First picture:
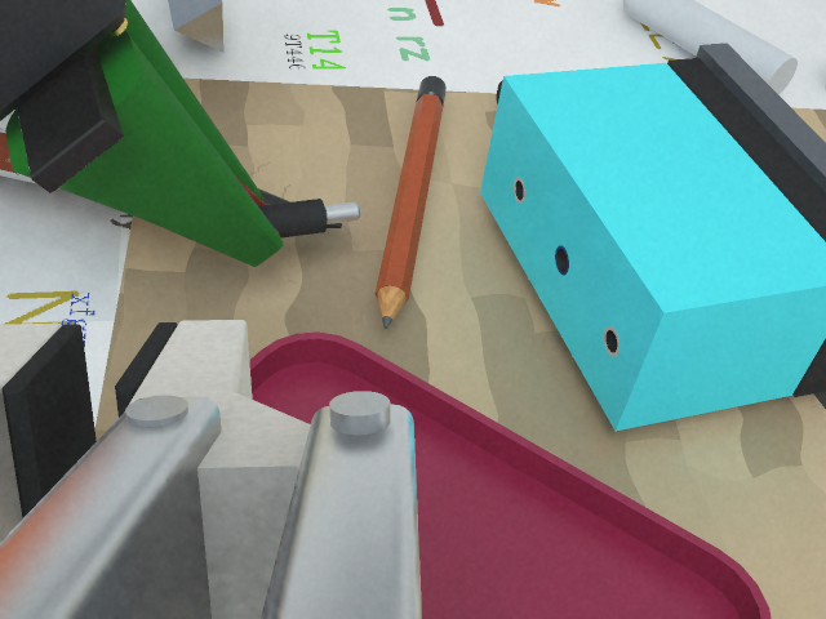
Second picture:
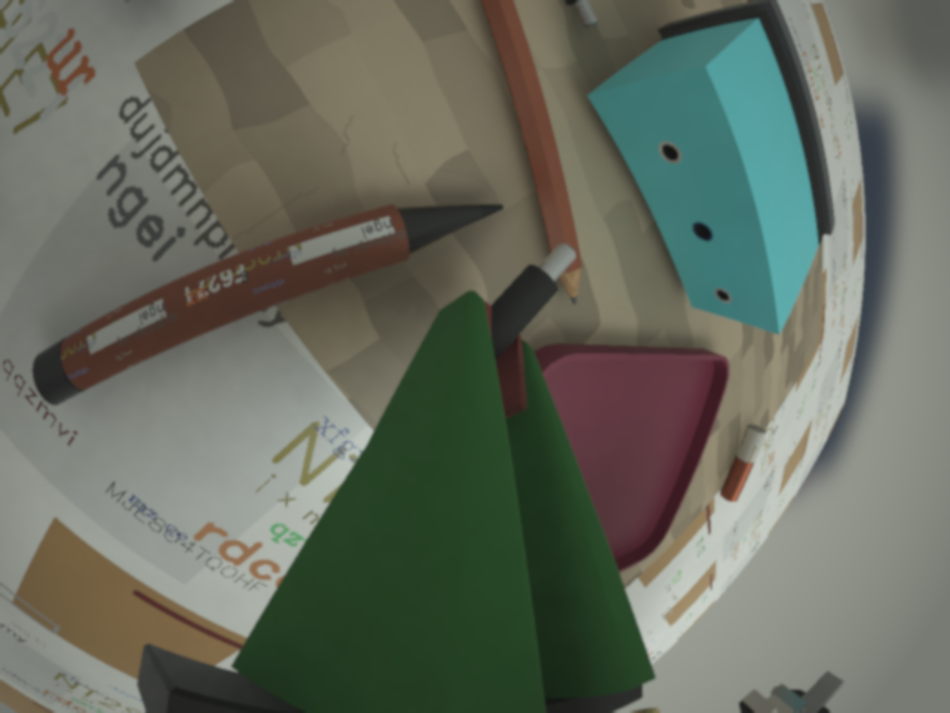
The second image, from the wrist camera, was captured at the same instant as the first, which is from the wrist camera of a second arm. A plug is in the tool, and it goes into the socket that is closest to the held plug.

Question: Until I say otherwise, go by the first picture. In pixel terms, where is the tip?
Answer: (358, 210)

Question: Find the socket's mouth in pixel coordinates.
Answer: (519, 190)

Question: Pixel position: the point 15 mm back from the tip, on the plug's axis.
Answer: (308, 217)

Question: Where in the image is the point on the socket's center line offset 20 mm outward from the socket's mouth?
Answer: (458, 197)

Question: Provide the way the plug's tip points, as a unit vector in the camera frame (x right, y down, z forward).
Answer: [0.94, -0.15, 0.29]

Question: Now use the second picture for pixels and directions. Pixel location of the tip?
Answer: (569, 249)

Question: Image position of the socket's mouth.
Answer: (670, 152)

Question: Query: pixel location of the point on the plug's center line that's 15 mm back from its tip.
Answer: (532, 289)

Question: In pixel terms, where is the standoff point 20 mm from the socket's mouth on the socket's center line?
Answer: (639, 187)

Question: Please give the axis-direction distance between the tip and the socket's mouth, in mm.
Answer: 51

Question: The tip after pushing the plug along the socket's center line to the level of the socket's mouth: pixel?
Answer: (662, 147)

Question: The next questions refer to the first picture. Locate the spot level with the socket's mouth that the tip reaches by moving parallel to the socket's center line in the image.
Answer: (515, 192)

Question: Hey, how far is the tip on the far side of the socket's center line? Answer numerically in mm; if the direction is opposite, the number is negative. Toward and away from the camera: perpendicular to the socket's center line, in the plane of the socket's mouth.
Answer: 3

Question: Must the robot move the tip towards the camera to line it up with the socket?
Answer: yes
